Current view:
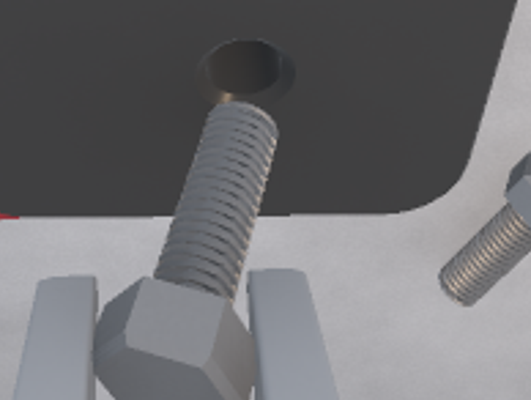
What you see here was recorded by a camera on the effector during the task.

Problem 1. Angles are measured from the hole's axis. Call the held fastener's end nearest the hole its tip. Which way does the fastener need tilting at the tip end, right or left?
Left
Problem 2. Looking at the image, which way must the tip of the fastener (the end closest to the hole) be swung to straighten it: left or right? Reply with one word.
left
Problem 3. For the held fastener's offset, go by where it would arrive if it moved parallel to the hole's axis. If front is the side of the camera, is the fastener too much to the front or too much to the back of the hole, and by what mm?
Too much to the back, 5.1 mm.
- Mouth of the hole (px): (245, 76)
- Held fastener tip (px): (243, 126)
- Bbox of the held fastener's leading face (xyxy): [208, 100, 278, 150]
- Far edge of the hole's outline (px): (248, 103)
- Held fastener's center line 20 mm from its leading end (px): (205, 249)
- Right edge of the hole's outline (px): (283, 72)
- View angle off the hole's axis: 45.1°
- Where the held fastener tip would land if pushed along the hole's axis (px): (240, 102)
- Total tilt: 17.5°
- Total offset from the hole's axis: 5.2 mm
